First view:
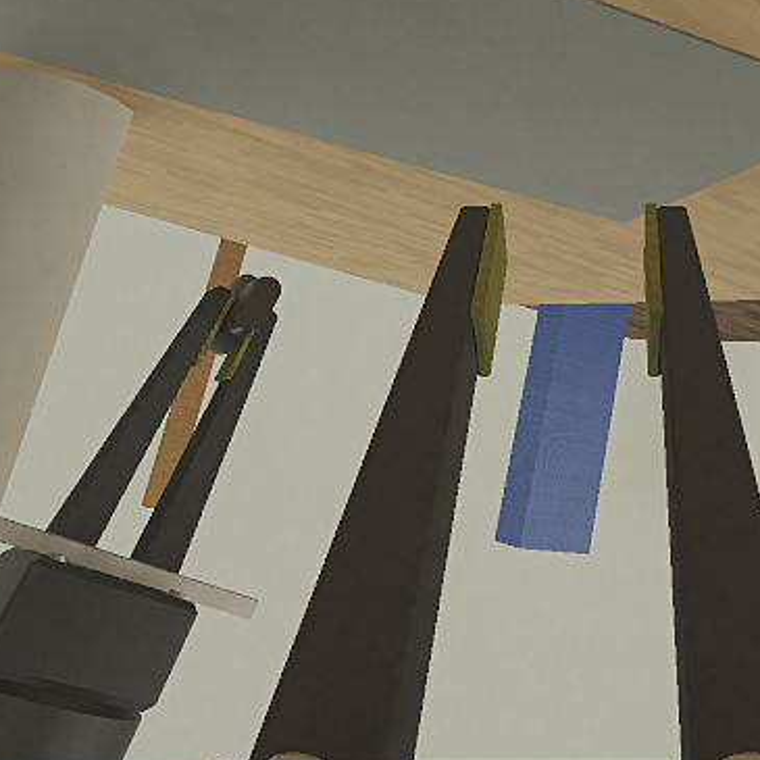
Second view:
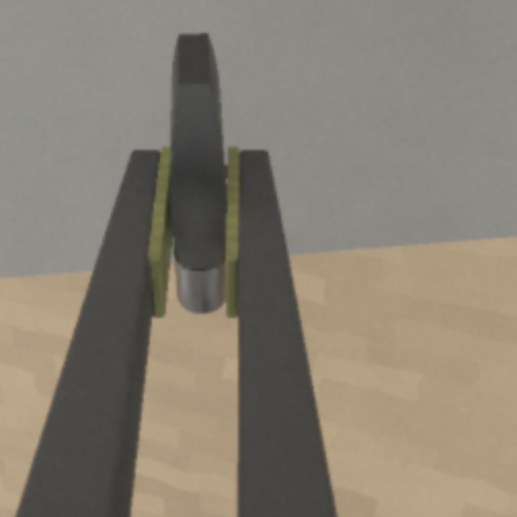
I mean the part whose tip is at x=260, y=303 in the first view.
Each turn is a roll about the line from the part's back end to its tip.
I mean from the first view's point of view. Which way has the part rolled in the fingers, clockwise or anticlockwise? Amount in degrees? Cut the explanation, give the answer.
3 degrees clockwise
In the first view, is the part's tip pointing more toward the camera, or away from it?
Toward
